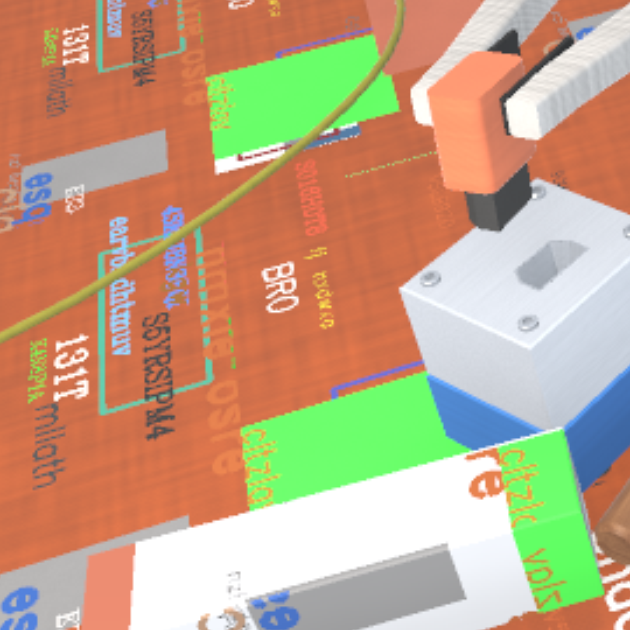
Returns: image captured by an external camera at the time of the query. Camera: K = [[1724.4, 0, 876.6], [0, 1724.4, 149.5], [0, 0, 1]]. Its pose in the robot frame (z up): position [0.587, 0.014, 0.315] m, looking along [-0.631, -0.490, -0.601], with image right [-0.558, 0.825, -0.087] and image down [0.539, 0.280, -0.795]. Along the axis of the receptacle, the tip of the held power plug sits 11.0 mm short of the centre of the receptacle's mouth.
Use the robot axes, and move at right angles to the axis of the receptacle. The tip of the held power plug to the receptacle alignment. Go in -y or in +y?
+y
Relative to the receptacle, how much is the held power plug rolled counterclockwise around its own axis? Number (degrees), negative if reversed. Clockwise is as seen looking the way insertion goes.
16
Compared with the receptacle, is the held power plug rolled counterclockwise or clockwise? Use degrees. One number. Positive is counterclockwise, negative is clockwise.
16
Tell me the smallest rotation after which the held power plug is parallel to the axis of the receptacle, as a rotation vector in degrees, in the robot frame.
[-2, 7, 0]
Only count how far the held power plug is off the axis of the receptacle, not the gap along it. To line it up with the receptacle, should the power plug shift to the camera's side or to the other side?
the camera's side
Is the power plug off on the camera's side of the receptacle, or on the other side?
the other side
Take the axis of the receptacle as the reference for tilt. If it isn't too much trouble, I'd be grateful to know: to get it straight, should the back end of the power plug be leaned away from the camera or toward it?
Toward
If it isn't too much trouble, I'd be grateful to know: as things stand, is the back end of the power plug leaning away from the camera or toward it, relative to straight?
Away
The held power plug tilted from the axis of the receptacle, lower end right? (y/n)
no
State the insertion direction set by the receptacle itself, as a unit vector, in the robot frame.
[0.00, 0.00, -1.00]
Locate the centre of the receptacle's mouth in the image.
(548, 262)
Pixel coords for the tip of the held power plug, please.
(499, 212)
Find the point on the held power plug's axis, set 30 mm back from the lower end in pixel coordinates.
(479, 102)
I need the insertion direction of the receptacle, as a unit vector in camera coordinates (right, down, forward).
[0.09, 0.79, 0.60]
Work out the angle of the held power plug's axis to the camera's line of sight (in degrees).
60 degrees
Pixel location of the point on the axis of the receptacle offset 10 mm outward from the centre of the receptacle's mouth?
(539, 230)
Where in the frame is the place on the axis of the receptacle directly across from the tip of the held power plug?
(538, 227)
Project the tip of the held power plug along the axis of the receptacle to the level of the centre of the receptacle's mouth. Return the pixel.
(509, 247)
